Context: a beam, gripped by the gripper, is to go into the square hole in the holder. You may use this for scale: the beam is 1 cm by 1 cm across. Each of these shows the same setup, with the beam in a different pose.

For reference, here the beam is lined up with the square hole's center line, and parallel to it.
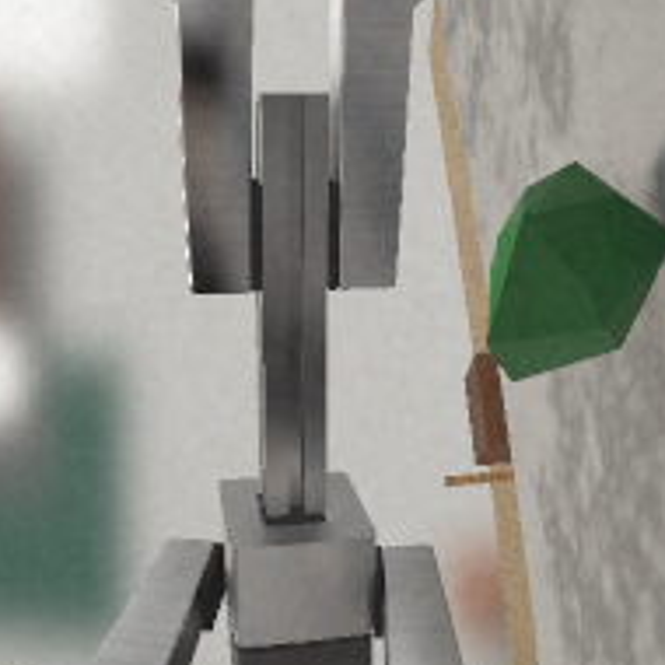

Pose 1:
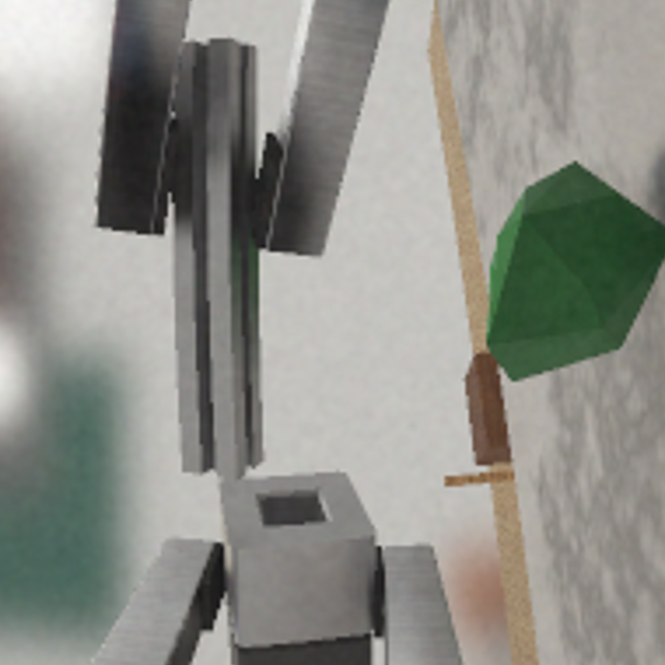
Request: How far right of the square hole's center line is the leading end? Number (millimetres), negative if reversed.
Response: -11.4
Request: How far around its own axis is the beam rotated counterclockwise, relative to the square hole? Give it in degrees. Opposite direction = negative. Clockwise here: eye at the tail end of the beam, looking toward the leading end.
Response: -32
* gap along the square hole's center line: 9.5 mm

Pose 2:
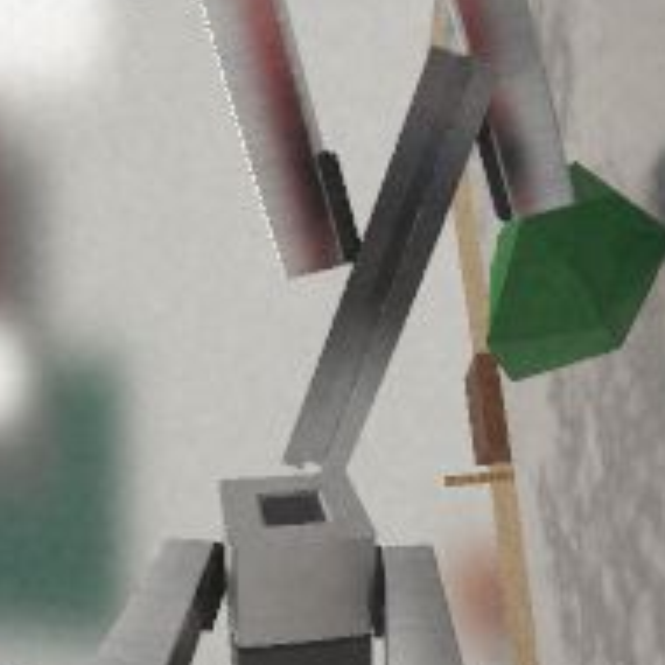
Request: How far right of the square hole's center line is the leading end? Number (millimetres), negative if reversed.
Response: +3.9
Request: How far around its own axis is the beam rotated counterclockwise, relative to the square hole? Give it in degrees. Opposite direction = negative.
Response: -18
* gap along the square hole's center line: 11.1 mm

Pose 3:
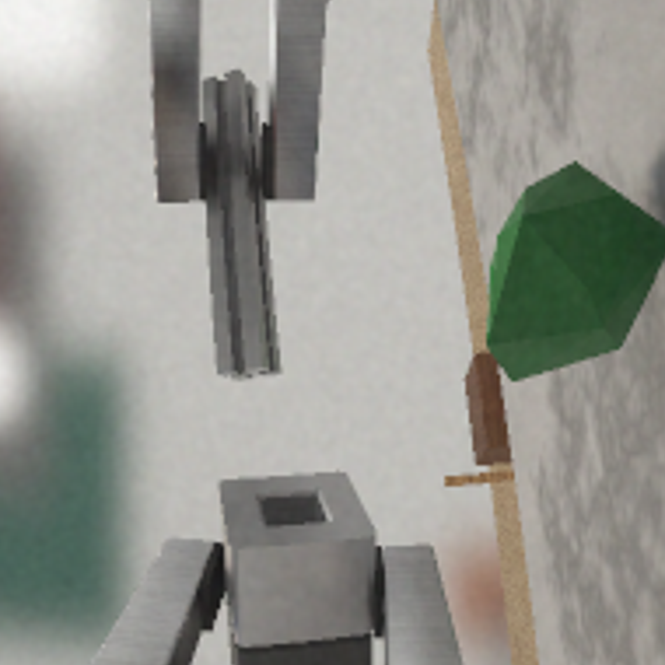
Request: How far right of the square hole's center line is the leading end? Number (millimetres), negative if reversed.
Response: -7.4
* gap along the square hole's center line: 13.5 mm
